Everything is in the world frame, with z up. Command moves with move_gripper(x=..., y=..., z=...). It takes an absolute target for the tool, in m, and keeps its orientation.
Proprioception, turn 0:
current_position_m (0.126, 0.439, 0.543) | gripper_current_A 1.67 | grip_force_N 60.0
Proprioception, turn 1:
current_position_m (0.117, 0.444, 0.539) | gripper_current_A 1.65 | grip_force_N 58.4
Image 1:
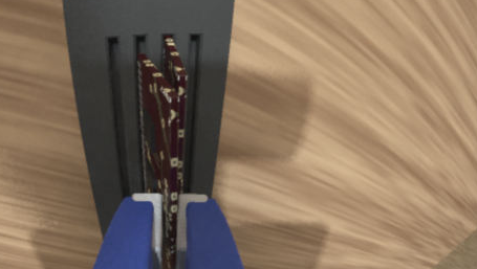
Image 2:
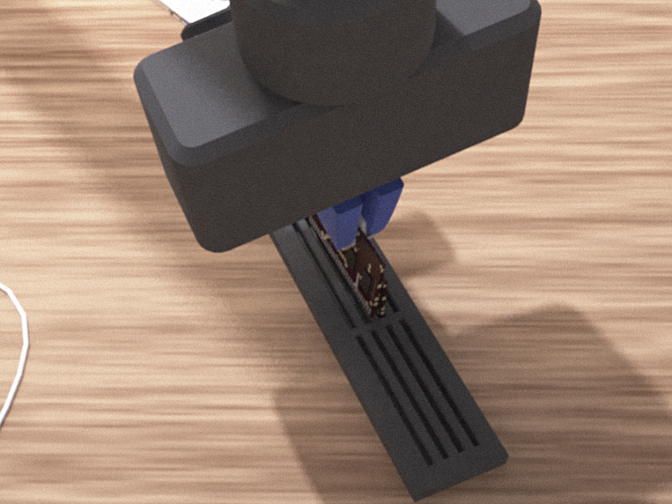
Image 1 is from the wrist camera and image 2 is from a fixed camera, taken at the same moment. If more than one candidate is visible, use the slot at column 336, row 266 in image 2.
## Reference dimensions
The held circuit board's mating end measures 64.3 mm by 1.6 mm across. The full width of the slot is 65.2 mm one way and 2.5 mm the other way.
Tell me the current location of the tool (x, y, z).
(0.117, 0.444, 0.539)

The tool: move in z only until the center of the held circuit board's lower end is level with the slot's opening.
move_gripper(x=0.117, y=0.444, z=0.534)

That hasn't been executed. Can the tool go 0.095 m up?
move_gripper(x=0.117, y=0.444, z=0.634)
